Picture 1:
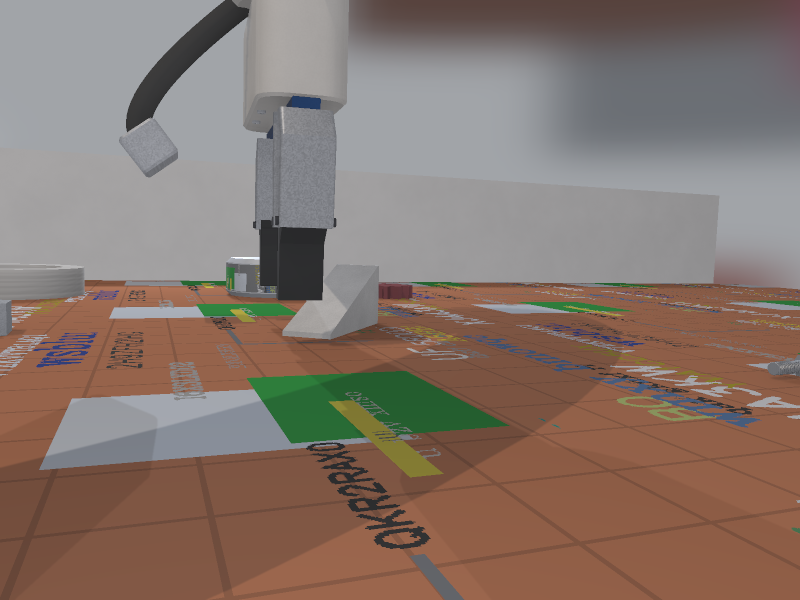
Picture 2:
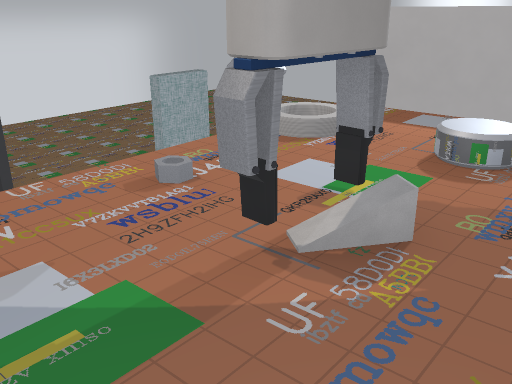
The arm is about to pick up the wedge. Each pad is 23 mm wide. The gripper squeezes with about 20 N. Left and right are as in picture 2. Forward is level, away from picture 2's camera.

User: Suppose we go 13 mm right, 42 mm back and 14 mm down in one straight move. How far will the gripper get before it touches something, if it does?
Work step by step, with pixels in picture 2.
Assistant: Path of the gripper's tip: (308, 198) to (335, 242)
Height above the table: 24 mm to 9 mm
After 25 mm, a finger hits the wedge at (374, 186).
Answer: About 25 mm
